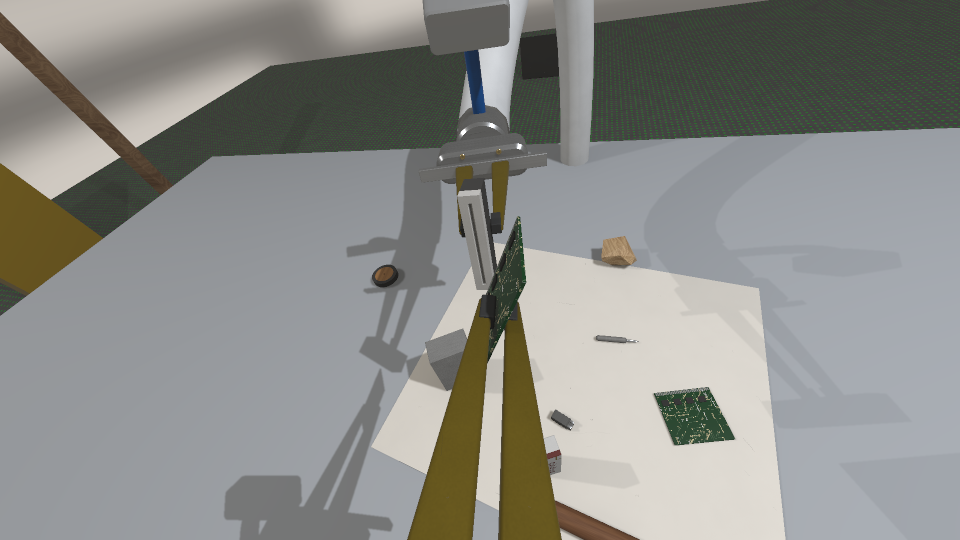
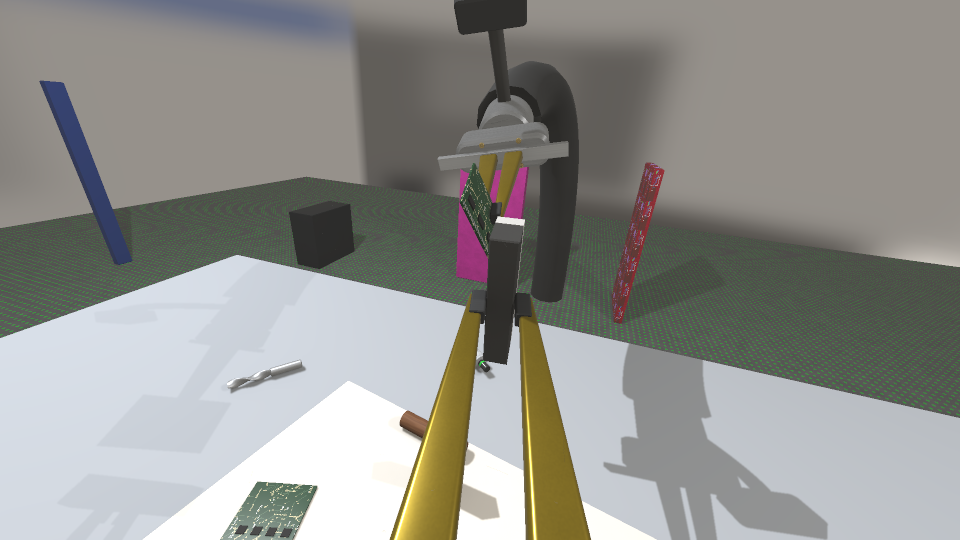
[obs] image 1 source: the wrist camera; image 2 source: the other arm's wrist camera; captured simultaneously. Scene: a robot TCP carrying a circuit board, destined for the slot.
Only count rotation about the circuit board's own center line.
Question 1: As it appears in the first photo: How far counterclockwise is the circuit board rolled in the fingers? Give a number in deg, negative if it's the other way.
-14
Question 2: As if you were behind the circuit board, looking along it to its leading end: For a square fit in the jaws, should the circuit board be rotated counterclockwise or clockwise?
counterclockwise
